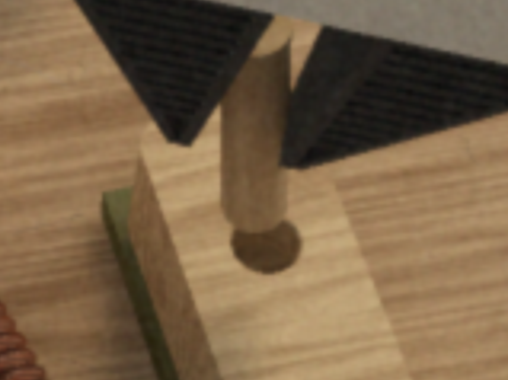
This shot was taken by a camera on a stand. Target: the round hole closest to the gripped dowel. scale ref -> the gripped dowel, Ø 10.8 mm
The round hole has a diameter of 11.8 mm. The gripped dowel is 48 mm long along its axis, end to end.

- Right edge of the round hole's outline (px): (300, 251)
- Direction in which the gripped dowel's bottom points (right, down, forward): [0.08, 0.54, 0.84]
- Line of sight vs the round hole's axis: 33 deg
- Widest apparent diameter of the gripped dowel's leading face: 67 px
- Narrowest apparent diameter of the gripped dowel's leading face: 55 px
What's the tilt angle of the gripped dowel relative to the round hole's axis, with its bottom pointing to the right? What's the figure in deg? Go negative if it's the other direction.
7
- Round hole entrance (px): (265, 243)
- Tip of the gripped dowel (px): (254, 205)
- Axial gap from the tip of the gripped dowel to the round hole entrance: 13.2 mm
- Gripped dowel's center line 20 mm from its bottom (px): (254, 134)
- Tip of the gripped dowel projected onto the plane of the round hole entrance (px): (244, 248)
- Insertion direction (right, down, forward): [-0.05, 0.53, 0.85]
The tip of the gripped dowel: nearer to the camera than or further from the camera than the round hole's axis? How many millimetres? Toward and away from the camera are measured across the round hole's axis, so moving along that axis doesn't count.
1.9 mm nearer
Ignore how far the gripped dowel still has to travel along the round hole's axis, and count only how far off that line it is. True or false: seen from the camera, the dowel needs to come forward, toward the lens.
False
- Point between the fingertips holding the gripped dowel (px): (240, 121)
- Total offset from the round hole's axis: 3.8 mm
